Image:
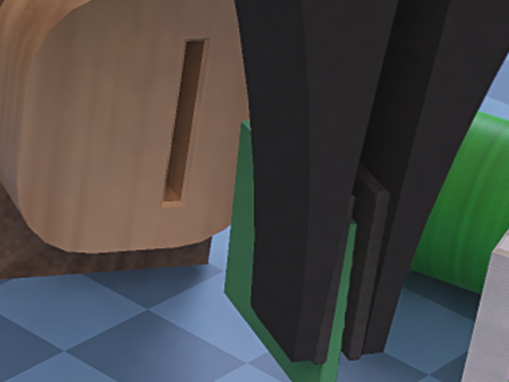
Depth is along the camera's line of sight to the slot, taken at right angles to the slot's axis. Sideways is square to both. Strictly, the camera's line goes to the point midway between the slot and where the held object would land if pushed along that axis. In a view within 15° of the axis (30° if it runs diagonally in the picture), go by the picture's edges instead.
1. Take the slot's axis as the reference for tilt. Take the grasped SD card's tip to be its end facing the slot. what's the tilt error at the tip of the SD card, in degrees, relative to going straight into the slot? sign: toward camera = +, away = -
-6°
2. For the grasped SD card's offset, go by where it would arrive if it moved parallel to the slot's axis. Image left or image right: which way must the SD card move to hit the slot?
Image right
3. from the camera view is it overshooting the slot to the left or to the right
to the left
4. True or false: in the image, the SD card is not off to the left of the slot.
False
